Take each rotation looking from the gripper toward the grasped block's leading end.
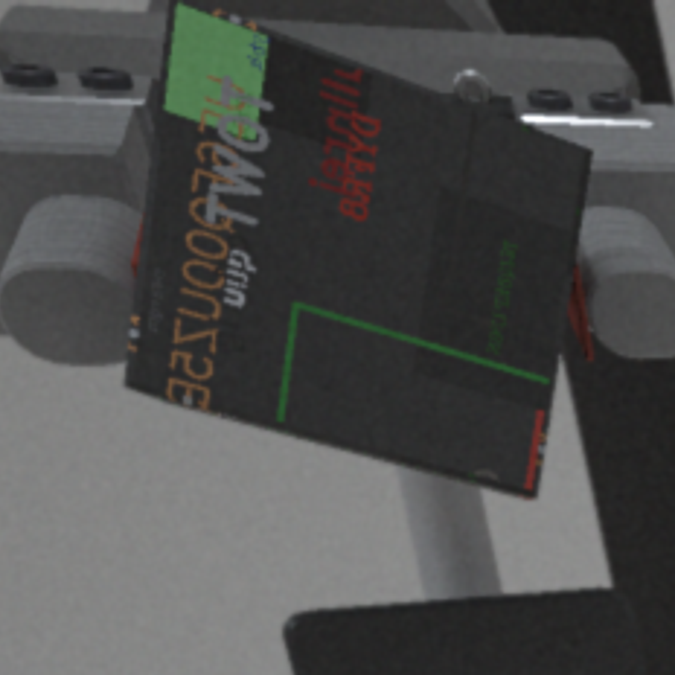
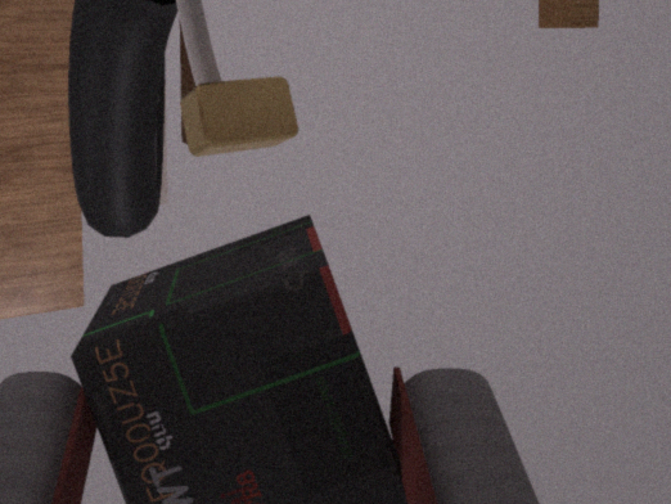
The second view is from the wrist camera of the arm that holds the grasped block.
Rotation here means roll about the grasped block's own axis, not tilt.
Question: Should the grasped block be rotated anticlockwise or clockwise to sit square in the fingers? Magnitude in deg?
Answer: Clockwise, 19°
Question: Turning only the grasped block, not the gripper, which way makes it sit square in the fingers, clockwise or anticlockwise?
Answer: Clockwise
